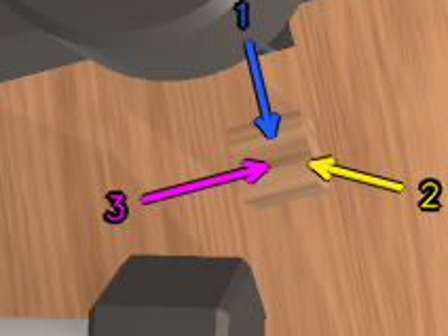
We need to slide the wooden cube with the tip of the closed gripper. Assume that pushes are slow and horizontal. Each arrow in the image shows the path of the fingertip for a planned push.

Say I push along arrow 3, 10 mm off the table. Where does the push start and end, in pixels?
From [144, 199] to [263, 167]

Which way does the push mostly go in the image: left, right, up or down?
right

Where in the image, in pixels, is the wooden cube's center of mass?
[279, 161]

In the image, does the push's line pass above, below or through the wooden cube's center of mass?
Through it

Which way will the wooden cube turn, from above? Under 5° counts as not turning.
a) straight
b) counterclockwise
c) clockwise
a
